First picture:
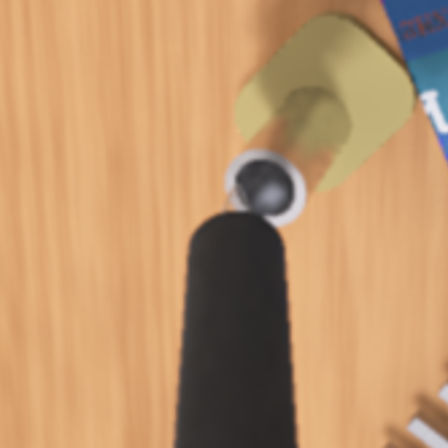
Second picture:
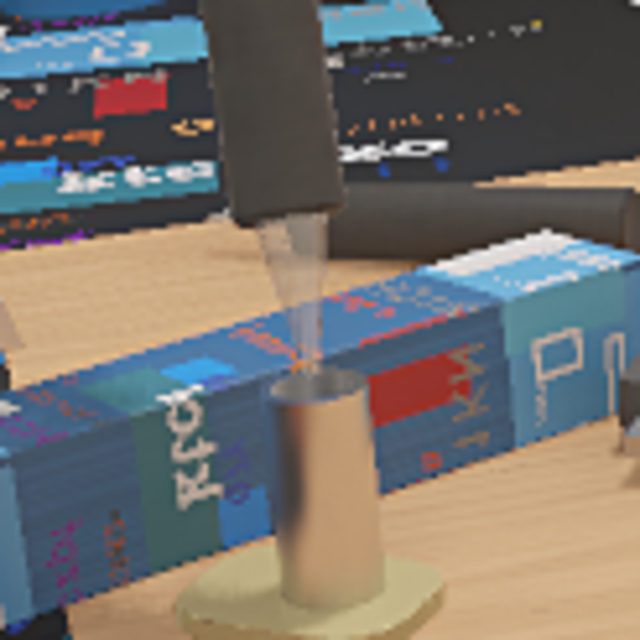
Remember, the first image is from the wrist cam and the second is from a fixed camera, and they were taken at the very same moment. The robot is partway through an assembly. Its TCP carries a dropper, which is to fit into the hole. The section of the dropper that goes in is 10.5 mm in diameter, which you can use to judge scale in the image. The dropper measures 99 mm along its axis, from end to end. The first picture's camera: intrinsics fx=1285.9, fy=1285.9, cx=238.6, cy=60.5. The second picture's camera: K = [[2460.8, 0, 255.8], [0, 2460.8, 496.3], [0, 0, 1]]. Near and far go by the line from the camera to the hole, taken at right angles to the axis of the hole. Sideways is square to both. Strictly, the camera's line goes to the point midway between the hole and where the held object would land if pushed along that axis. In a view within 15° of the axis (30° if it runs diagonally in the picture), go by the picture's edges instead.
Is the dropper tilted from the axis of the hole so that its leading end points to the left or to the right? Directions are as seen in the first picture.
Left
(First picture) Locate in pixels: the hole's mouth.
x=265, y=188
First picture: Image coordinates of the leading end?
x=236, y=189
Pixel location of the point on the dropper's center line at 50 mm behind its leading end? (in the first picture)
x=236, y=347
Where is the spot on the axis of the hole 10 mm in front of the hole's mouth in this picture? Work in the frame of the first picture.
x=246, y=212
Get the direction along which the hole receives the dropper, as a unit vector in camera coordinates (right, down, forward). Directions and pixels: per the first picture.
[0.34, -0.35, 0.87]
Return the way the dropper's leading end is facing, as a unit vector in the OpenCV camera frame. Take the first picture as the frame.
[0.00, -0.38, 0.93]
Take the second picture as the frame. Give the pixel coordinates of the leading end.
x=312, y=375
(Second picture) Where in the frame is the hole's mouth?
x=312, y=385
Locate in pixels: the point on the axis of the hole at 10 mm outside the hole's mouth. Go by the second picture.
x=306, y=319
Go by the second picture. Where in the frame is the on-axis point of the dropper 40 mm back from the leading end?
x=272, y=94
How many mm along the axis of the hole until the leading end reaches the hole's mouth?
3 mm
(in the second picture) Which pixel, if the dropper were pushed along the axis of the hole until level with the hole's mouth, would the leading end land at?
x=314, y=395
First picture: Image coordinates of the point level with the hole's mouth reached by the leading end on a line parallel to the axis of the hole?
x=242, y=181
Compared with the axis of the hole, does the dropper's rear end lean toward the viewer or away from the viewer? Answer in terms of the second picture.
Away
